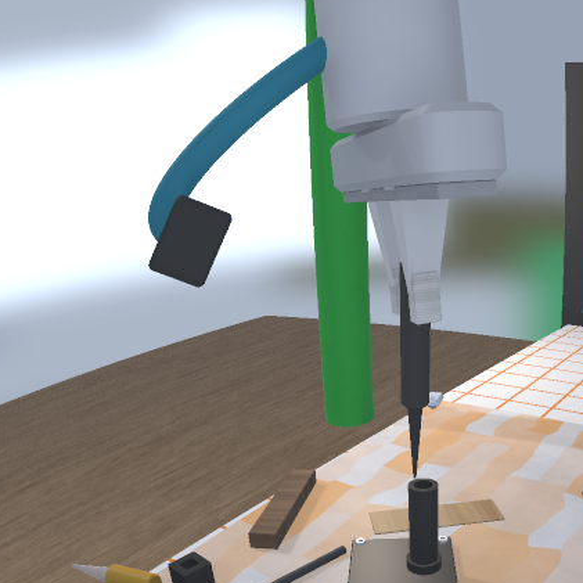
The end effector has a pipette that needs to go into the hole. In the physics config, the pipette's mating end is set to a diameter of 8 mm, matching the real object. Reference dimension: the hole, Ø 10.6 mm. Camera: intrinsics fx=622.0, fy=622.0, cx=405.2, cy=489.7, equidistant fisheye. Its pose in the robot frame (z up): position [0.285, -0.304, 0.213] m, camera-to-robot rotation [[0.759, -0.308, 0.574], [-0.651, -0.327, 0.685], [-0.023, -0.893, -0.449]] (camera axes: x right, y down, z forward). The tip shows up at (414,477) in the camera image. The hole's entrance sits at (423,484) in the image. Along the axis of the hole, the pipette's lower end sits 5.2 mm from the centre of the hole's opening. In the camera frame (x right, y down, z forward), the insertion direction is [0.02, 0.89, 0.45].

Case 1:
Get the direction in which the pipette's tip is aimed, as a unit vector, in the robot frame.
[0.11, 0.16, -0.98]
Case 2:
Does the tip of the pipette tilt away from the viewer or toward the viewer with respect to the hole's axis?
Away
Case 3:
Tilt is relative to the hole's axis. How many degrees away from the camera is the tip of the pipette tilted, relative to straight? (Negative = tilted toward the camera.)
11°
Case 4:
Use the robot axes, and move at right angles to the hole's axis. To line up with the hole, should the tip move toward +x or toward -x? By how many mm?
4.6 mm +x
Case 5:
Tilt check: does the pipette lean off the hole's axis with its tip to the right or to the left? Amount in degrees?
1° left
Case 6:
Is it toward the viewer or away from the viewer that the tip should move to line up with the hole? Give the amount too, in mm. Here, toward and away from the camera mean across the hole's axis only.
1.7 mm away
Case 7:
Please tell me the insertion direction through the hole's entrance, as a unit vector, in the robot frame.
[0.00, 0.00, -1.00]
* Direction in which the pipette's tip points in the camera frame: [0.01, 0.79, 0.61]
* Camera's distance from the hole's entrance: 34.5 cm
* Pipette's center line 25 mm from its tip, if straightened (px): (414,435)
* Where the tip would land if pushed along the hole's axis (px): (414,486)
